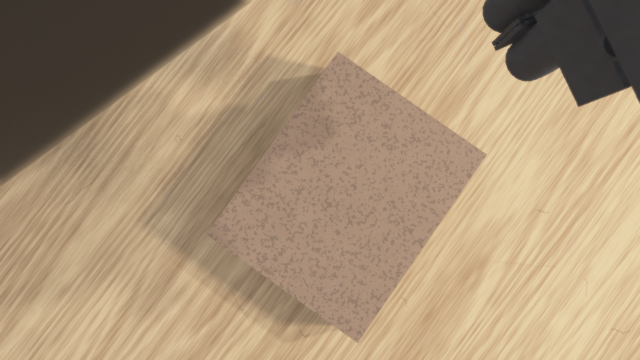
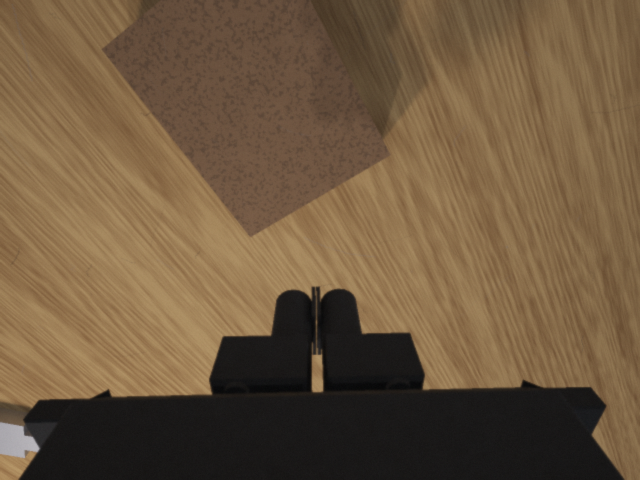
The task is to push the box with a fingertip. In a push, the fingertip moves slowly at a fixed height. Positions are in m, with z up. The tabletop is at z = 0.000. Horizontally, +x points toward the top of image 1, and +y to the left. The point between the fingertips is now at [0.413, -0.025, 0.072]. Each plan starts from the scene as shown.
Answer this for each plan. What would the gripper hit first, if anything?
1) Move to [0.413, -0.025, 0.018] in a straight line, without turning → Nothing
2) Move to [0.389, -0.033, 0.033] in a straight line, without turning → Nothing
